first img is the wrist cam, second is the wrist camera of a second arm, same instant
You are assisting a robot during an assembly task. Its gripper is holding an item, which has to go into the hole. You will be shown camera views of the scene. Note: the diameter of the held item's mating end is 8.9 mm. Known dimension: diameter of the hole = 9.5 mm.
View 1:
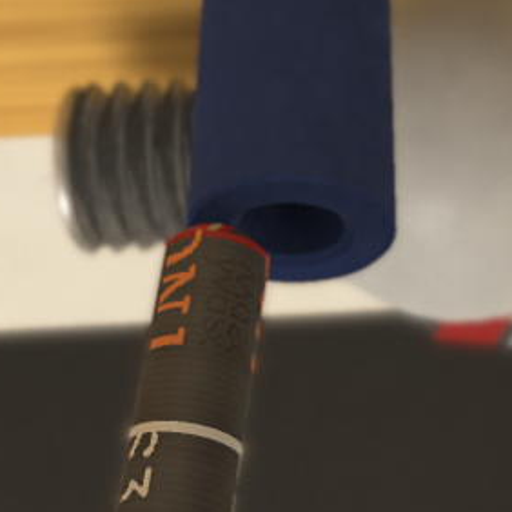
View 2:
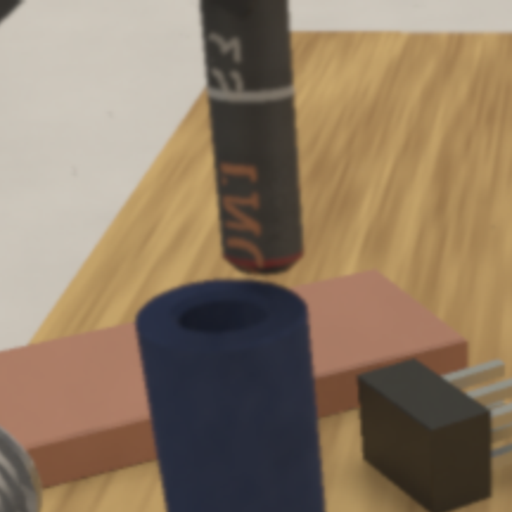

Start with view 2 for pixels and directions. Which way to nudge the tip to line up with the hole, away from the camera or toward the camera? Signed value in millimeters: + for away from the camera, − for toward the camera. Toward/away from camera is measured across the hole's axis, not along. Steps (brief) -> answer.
View 2: tip at (264, 267), hole at (221, 310)
View 1: tip at (219, 242), hole at (291, 236)
Let g be the gap along the axis, d the offset away from view 2's camera, and s the offset to the right in view 2
s ≈ 5.1 mm
In view 2 it looks 4.2 mm out along the axis: 0.92 g + 0.39 d - 0.01 s = 4.2
In view 1 it looks -6.0 mm across the axis (right is positive): -0.93 d - 0.36 s = -6.0
Solving: g = 2.7 mm, d = 4.5 mm
=> -4.5
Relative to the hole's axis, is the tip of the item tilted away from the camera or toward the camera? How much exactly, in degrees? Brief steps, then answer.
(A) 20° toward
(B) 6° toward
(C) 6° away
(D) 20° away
If it were straight, the item would be seen about 68° from end-on
It's seen about 74° from end-on
Its tail end leans 74 - 68 = 6° away from the camera, so its tip points toward the camera
=> B
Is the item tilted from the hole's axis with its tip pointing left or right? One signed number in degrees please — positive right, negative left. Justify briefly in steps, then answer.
Tip at (264, 267)
20 mm back along its center line: (249, 71)
If it were straight, that would be at (243, 75)
The difference has a component of 6.2 px right
At about 9.93 px/mm, that's 6.2 / 9.93 = 0.6 mm
Its tail end leans asin(0.6 / 20) = 2° that way, so its tip points left
=> -2
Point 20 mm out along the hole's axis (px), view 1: (286, 451)
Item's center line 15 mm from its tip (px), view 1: (191, 406)
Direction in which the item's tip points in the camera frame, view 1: [0.11, -0.88, 0.47]
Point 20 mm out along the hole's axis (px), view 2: (197, 119)
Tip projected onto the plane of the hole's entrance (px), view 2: (266, 290)
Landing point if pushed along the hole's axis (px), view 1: (221, 216)
